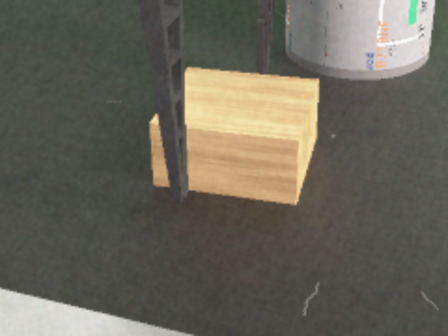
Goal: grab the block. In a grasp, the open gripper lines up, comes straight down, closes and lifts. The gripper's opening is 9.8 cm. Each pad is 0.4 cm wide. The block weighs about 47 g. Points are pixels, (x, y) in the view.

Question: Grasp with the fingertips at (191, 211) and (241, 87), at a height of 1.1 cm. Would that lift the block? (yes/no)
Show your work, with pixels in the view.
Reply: Way in: clear.
The fingers overlap it by 1.7 cm from their tips.
Width at the pads: 5.0 cm
Once gripped, the pads press on it head-on.
Weight: about 47 g
Center of mass: (238, 131), 0.7 cm horizontally from the middle of where it's gripped
The pads can hold that.
Answer: yes
